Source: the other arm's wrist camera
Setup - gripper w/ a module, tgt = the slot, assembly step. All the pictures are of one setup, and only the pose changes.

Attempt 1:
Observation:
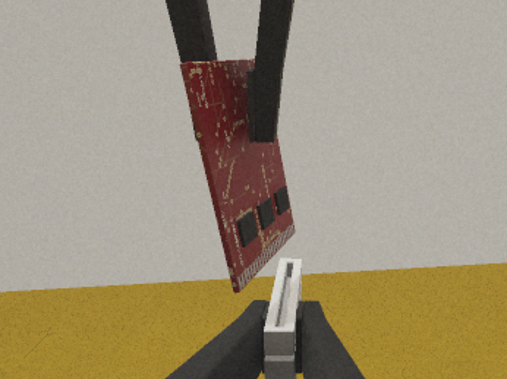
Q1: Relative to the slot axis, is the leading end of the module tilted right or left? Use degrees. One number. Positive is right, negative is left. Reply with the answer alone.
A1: 9.9
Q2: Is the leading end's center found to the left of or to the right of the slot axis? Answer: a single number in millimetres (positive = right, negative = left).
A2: -4.8

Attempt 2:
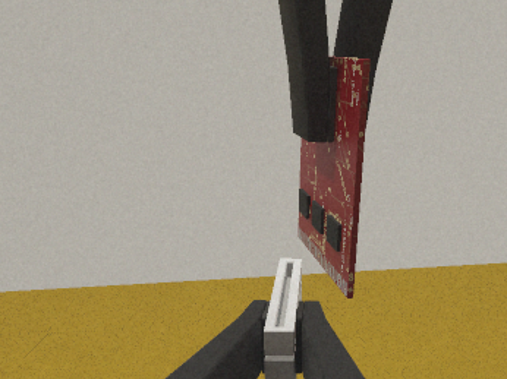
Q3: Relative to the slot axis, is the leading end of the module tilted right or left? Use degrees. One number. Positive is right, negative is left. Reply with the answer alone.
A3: -1.8
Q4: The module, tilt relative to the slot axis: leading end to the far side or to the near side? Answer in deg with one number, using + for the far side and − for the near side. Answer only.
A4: 1.0
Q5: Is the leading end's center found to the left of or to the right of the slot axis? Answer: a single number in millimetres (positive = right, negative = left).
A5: 10.6

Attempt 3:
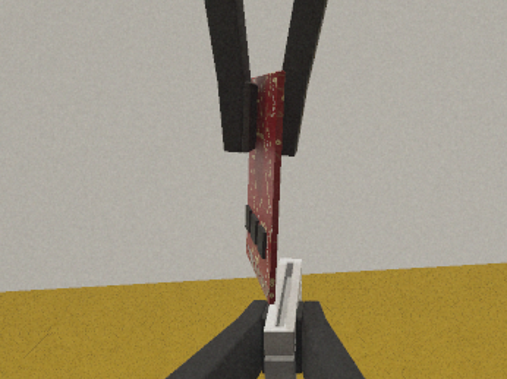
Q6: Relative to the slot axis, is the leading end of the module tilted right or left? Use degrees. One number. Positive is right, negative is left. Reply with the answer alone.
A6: -3.3
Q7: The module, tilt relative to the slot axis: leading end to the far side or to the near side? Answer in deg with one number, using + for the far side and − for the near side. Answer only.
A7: -4.1
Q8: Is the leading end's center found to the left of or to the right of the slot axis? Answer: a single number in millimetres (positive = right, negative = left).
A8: -7.9

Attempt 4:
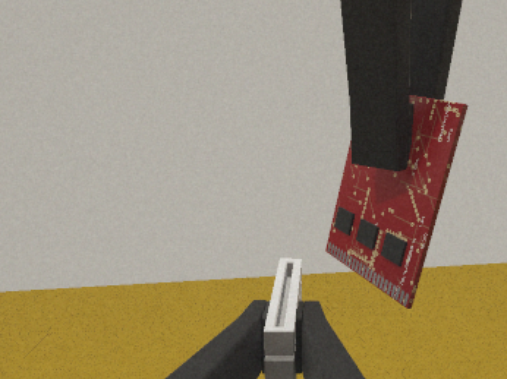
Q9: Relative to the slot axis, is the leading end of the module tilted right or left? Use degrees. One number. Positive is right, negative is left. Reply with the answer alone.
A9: -11.5
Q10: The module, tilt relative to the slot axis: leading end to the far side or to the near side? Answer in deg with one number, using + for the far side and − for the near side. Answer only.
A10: -4.1
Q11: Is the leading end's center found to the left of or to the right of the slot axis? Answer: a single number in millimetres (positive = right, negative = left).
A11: 23.8

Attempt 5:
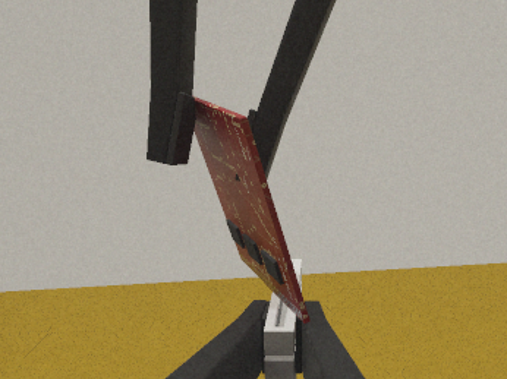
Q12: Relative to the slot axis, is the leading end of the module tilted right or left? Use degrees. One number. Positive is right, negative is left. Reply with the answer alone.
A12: 14.8
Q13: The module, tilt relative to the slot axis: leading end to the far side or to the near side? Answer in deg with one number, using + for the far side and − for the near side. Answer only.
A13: 9.5
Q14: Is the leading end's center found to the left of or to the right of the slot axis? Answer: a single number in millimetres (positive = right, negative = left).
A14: -4.1

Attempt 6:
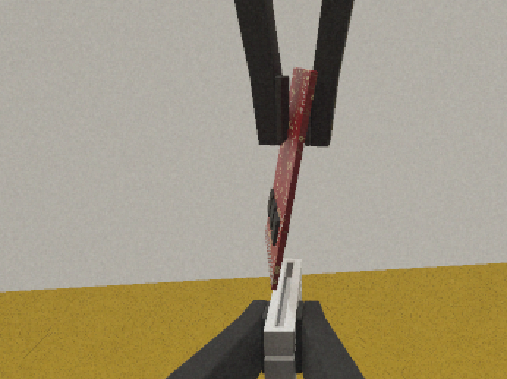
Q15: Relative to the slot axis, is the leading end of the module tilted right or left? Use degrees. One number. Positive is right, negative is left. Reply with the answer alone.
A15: -10.5
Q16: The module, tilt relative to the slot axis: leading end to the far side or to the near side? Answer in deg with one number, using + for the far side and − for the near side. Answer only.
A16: 0.0
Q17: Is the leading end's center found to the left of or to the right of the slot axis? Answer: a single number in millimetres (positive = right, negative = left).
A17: -4.6

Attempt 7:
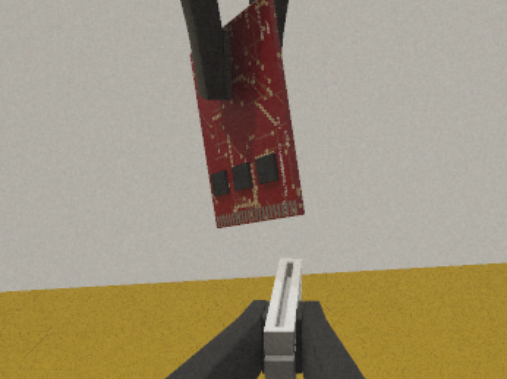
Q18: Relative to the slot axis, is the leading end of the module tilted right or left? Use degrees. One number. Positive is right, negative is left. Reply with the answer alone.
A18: 7.3
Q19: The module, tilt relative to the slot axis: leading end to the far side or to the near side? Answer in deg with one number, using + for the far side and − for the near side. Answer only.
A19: -17.0
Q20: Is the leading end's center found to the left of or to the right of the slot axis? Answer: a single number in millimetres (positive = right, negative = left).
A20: -8.4

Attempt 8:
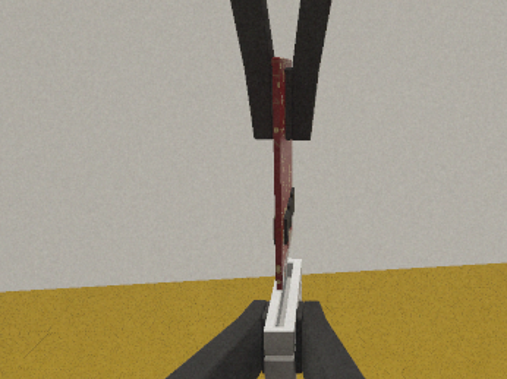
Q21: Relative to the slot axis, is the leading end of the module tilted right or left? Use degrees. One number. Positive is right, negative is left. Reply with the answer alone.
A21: 0.0
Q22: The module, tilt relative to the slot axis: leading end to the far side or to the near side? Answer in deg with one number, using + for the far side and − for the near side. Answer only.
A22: 0.0
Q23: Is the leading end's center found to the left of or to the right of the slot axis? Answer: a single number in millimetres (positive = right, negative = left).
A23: 0.0
